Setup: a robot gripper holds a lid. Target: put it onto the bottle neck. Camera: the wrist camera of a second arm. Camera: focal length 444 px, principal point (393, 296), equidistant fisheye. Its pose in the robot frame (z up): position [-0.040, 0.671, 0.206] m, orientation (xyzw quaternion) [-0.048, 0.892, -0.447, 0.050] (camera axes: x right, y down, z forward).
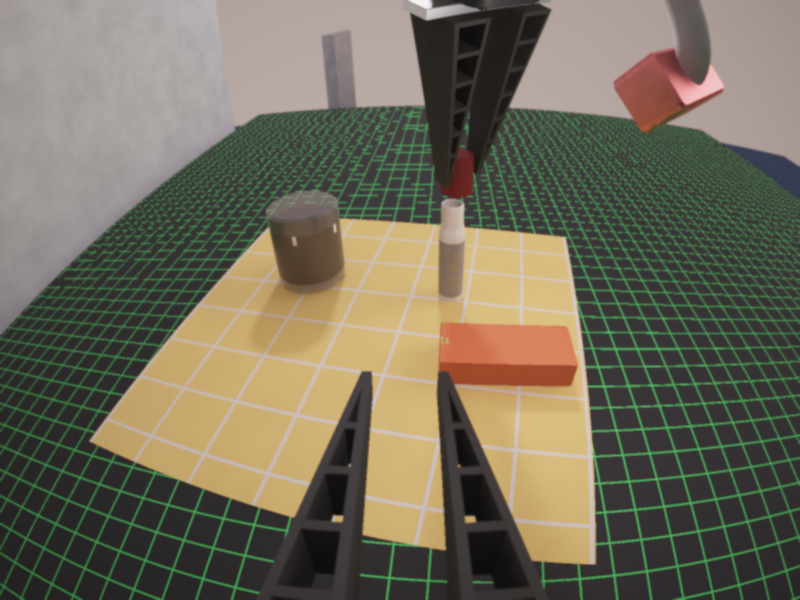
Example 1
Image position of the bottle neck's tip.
(452, 203)

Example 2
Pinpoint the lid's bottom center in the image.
(456, 191)

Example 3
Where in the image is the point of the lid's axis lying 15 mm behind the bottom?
(456, 171)

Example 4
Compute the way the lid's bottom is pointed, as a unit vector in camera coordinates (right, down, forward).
[0.05, 0.80, 0.60]

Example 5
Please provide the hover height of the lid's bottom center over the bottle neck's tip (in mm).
8

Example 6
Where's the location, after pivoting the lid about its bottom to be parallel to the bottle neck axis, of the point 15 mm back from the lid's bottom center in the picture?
(456, 171)

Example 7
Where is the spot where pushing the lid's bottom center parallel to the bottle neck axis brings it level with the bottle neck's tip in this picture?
(456, 201)

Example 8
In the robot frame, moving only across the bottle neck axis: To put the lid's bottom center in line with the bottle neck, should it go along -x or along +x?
+x

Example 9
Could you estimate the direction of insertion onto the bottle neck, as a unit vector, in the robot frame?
[0.00, 0.00, -1.00]

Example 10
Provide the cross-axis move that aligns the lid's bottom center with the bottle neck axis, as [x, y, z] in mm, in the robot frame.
[2.4, 4.0, 0.0]

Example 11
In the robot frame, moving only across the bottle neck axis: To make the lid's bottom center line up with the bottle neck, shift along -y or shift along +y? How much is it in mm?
4 mm +y

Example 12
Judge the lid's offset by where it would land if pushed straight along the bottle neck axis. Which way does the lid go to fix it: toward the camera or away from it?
Toward the camera, 4 mm.

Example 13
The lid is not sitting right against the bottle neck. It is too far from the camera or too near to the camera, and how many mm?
Too far from the camera, by 4 mm.
